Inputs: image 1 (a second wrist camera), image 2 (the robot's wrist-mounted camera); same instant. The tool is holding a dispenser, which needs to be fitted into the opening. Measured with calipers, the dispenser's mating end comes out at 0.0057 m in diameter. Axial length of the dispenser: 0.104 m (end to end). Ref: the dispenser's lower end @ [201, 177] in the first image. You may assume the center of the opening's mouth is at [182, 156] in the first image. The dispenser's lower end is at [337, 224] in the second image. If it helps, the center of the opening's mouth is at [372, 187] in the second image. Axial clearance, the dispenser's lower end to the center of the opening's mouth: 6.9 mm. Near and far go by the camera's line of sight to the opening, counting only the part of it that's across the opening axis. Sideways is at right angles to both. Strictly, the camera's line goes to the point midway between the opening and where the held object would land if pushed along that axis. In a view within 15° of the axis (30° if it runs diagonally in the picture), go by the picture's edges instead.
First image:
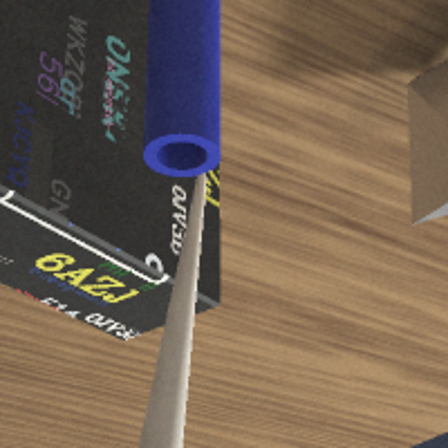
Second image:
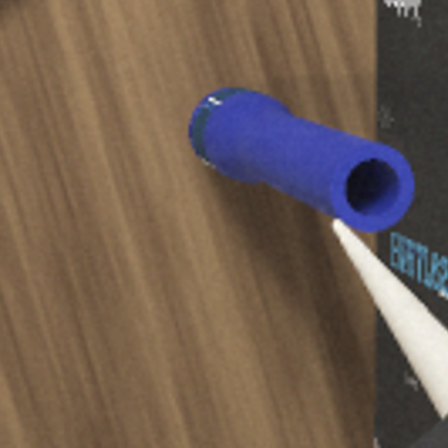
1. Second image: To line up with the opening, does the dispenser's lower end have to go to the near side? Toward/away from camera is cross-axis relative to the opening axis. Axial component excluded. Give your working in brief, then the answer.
The second image: tip at [337, 224], opening at [372, 187]
The first image: tip at [201, 177], opening at [182, 156]
Let g be the gap along the axis, d the offset away from the second image's camera, and s the offset downward in the second image
s ≈ 5.1 mm
In the second image it looks -1.9 mm out along the axis: 0.28 g + 0.96 d - 0.04 s = -1.9
In the first image it looks 2.5 mm out along the axis: 0.83 g + 0.14 d - 0.54 s = 2.5
Solving: g = 7.0 mm, d = -3.8 mm
So: No

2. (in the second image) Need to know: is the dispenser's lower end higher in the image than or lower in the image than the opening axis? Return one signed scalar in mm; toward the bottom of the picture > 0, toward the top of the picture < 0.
+5.1

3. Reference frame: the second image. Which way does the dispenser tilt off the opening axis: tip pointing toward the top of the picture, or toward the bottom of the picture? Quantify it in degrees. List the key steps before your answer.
Tip at [337, 224]
30 mm back along its center line: [414, 327]
If it were straight, that would be at [418, 267]
The difference has a component of 56.4 px toward the bottom of the picture
At about 11.54 px/mm, that's 56.4 / 11.54 = 4.9 mm
Its tail end leans asin(4.9 / 30) = 9° that way, so its tip points toward the top of the picture
So: 9 deg up
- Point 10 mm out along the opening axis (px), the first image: [181, 225]
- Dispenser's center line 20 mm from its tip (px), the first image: [179, 320]
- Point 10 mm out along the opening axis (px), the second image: [397, 197]
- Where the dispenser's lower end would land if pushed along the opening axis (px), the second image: [322, 216]
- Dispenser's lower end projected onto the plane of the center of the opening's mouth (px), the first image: [202, 129]
